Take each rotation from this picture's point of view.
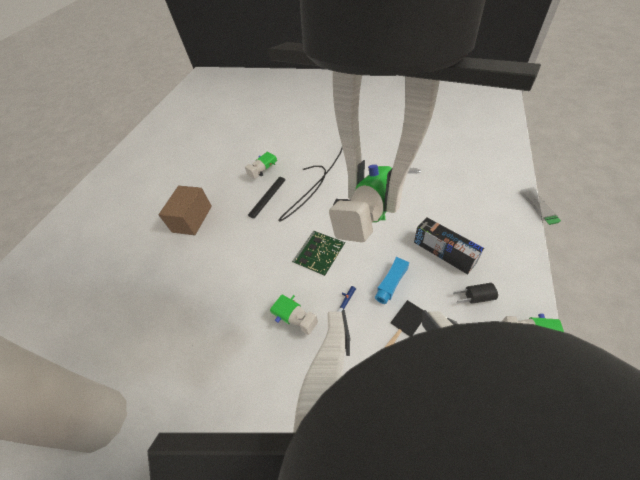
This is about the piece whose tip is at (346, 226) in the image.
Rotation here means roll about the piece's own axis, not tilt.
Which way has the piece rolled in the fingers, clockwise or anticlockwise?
Anticlockwise
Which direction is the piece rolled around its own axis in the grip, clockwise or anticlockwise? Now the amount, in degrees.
15 deg anticlockwise
